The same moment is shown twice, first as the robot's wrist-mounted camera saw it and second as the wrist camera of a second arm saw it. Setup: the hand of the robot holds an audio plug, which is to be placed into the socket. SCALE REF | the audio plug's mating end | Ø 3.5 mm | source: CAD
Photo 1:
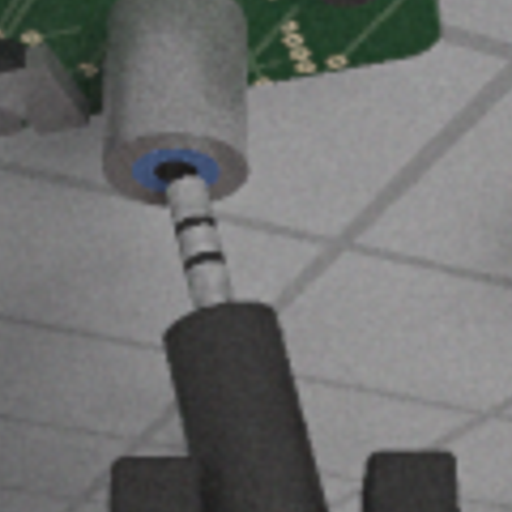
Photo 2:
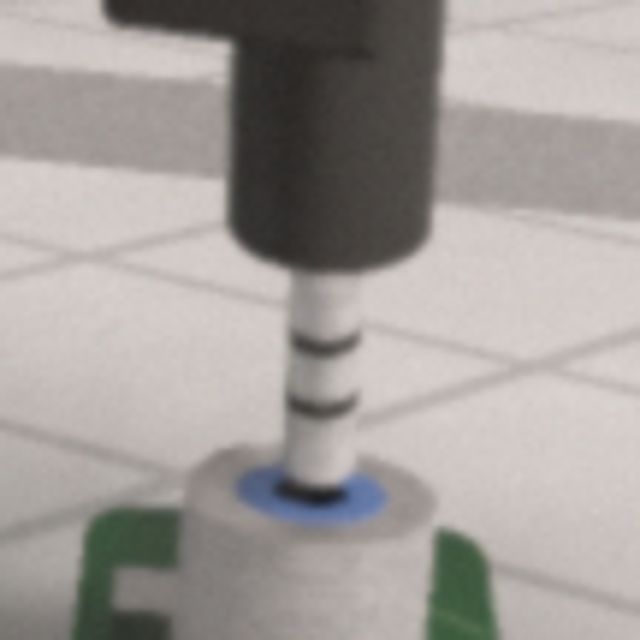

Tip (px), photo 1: [184, 183]
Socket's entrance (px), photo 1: [176, 171]
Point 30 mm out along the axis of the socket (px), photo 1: [174, 506]
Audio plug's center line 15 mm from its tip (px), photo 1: [222, 339]
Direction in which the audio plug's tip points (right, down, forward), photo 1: [-0.23, -0.90, 0.37]
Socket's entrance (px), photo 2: [310, 493]
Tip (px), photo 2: [317, 473]
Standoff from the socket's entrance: 1.4 mm
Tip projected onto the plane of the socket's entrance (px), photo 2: [315, 500]
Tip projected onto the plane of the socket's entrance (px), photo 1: [184, 168]
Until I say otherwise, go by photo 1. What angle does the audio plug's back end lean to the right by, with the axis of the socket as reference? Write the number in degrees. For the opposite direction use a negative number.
12
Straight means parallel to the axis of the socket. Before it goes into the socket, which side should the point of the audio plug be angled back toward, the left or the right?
It should be angled back toward the right.
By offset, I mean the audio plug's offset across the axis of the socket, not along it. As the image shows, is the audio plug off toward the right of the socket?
Yes
